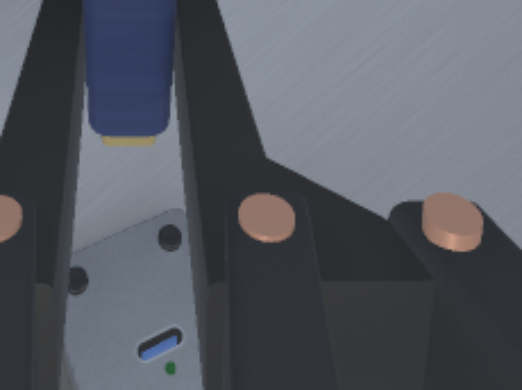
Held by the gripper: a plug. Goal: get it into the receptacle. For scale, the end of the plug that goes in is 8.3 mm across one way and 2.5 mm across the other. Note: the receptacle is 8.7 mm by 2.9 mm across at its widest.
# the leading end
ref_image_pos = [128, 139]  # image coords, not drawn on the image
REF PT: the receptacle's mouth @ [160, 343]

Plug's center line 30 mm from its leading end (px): [129, 14]
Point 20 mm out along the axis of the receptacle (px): [162, 287]
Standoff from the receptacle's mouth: 49.5 mm
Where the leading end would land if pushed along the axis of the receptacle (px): [128, 299]
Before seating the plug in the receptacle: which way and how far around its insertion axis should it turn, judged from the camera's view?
counterclockwise 23°
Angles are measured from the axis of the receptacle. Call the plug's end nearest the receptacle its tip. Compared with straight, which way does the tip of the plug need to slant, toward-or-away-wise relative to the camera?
Toward the camera
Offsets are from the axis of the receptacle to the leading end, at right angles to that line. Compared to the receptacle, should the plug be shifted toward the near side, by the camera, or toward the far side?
Toward the near side, 7.1 mm.
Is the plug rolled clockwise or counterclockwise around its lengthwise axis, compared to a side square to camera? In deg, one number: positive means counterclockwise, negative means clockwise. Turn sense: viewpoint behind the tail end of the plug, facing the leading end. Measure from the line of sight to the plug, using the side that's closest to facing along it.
1
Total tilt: 3°
